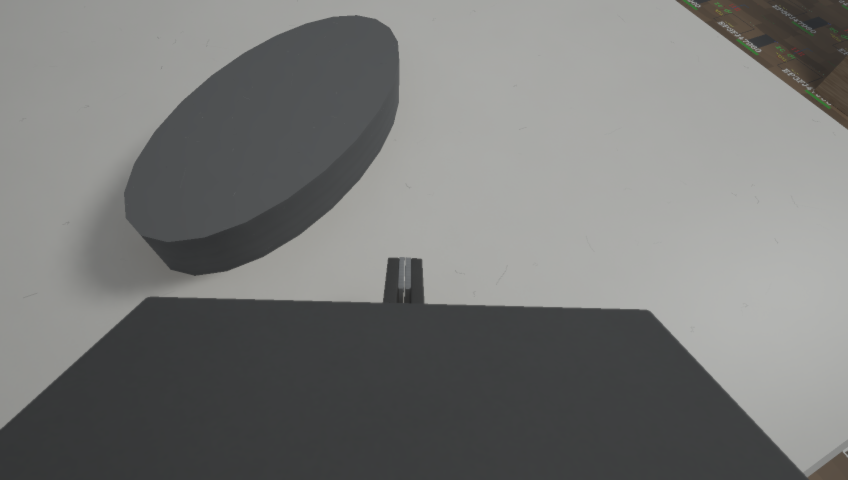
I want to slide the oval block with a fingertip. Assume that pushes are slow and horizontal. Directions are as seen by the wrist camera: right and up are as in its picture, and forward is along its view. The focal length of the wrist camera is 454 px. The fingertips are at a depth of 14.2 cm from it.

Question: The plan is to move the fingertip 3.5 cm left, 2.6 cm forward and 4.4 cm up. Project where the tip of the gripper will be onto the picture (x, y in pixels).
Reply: (311, 158)

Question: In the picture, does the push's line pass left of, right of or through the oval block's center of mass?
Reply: Through it

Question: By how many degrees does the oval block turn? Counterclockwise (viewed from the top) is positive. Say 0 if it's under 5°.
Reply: 0

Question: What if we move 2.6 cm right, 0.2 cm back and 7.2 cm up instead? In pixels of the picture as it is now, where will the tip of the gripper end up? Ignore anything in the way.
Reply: (489, 52)

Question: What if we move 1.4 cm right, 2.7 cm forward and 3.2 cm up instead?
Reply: (446, 190)
